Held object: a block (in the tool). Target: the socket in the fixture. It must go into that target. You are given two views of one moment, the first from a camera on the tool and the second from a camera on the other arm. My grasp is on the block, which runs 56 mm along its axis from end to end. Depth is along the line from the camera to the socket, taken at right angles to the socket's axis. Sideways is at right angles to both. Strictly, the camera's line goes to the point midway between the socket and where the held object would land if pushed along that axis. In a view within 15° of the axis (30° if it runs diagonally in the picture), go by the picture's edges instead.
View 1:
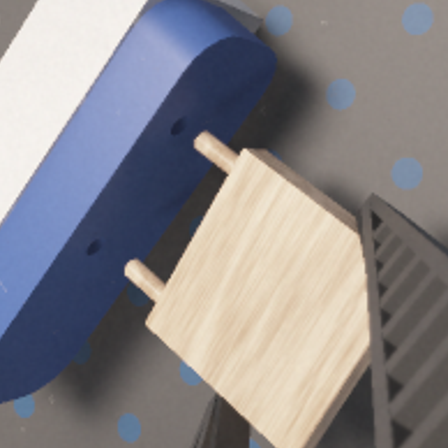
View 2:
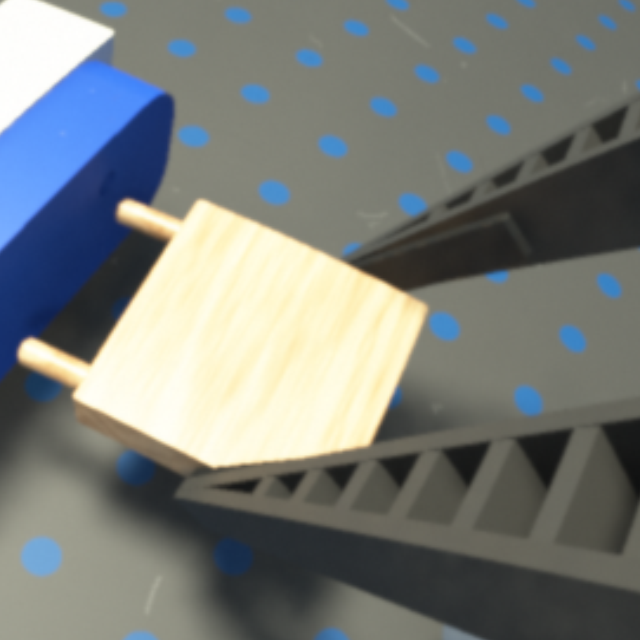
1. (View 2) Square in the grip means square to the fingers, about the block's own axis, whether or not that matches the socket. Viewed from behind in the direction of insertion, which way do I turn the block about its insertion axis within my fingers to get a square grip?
Clockwise
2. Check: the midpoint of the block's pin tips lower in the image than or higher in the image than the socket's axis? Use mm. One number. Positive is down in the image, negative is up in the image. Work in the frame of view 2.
3.1
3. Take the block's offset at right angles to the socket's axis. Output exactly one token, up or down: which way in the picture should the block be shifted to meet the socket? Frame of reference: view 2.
up
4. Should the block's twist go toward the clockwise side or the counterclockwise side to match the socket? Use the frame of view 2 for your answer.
clockwise
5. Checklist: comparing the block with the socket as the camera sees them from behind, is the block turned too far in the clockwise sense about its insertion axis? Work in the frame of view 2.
No
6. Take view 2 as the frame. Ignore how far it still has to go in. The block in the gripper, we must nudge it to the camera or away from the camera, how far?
To the camera, 4.4 mm.
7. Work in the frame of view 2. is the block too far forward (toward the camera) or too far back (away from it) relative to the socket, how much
too far back, 4.4 mm
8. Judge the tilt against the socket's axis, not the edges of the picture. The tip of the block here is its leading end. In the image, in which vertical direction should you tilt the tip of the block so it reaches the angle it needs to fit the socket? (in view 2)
Up
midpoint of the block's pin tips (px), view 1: (164, 203)
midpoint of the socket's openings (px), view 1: (137, 187)
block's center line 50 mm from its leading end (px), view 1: (335, 347)
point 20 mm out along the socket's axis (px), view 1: (197, 248)
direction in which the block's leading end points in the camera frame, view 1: [-0.73, -0.55, 0.40]
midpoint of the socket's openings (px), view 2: (51, 242)
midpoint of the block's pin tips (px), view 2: (74, 275)
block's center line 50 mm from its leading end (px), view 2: (343, 402)
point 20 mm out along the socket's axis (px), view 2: (151, 299)
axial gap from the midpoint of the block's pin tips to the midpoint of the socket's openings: 5.0 mm
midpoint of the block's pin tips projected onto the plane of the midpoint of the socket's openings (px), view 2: (50, 262)
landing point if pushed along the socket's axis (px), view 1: (150, 189)
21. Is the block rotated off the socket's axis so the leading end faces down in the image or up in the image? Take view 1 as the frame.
down
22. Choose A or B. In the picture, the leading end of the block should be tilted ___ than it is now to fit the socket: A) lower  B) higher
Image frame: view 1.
B
